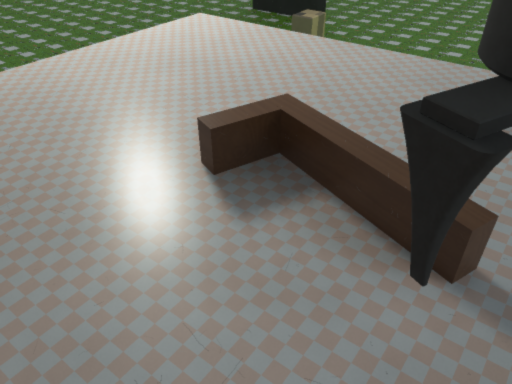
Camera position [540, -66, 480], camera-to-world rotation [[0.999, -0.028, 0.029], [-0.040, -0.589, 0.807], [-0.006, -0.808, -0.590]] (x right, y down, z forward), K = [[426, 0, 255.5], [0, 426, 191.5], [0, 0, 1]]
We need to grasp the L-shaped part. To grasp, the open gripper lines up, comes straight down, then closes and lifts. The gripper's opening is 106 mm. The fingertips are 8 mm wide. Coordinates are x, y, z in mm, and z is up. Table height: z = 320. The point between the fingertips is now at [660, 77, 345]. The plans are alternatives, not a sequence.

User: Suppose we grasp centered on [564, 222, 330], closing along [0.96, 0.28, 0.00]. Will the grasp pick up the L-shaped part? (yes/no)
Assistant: no

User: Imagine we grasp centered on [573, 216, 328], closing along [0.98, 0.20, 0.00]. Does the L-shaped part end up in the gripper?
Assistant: No.

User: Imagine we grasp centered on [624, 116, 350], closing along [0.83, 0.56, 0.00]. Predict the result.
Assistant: It's held firmly, and lifts cleanly.

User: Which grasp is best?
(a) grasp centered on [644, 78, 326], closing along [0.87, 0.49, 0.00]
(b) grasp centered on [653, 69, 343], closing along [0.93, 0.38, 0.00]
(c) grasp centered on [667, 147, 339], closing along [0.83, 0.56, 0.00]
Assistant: (a)

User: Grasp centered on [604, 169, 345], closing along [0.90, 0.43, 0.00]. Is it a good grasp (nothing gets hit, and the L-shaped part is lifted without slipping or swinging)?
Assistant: Yes

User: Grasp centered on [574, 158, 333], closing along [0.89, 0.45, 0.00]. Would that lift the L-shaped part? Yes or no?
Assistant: Yes

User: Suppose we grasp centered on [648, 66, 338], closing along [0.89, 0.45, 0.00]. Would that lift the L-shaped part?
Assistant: No.
